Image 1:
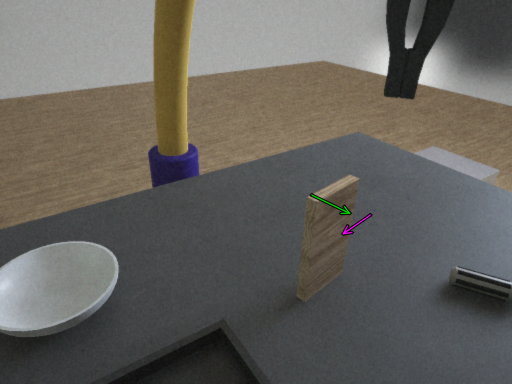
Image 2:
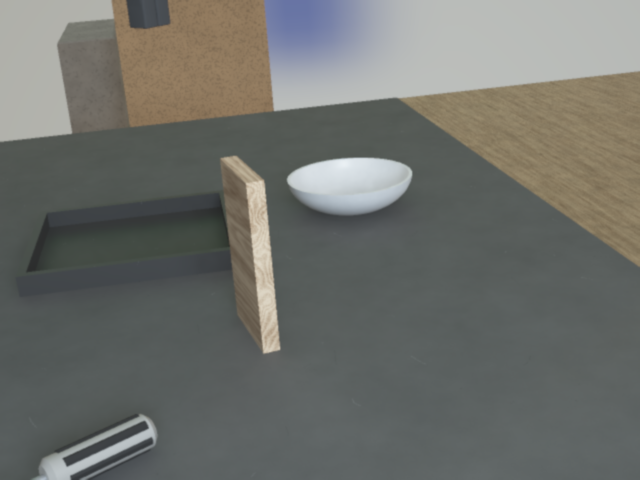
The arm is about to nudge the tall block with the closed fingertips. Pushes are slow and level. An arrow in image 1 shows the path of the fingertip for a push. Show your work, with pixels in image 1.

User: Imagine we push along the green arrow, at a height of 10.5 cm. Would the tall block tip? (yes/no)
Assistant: Center of mass: (326, 239)
Path: (311, 194) to (349, 213)
The push is 10.5 cm up, and the edge of the base is 0.6 cm past the center of mass.
Tipping takes table friction over about 0.1, and most tables have more.
Answer: yes
